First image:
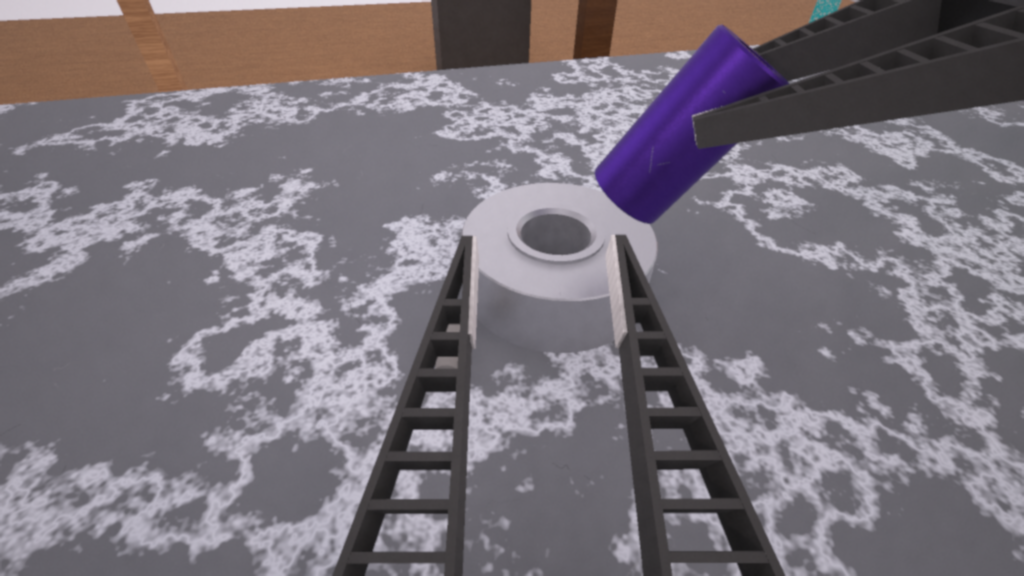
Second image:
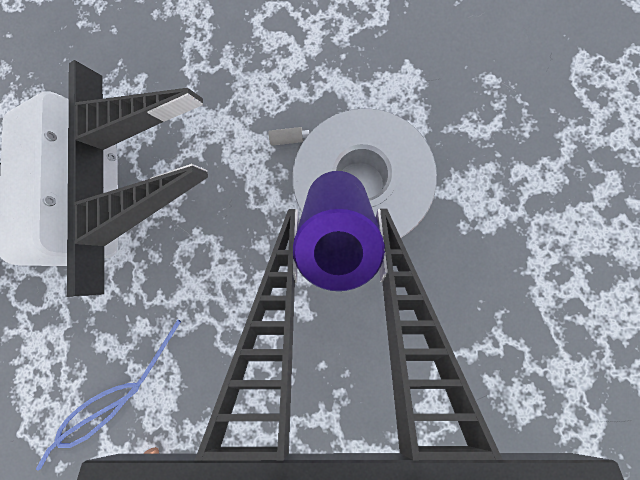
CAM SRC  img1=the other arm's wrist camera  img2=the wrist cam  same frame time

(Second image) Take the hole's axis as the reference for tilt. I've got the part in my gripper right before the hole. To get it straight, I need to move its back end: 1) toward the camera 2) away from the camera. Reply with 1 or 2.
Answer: 2
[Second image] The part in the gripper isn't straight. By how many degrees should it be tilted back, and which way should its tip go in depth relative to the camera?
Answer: 30.7°, tip toward the camera
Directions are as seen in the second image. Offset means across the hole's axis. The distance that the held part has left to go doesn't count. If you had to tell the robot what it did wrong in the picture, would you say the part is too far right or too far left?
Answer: I'd say it's too far left.
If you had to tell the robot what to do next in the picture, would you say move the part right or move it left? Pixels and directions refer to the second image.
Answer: I'd say move it right.
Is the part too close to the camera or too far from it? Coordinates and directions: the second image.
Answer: Too close
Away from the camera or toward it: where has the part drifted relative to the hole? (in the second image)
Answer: Toward it
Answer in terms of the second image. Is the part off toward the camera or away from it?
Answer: toward
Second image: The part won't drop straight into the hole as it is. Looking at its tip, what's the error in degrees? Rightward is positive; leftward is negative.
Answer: -4.3°
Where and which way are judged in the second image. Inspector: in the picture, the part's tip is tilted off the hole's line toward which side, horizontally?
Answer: Left
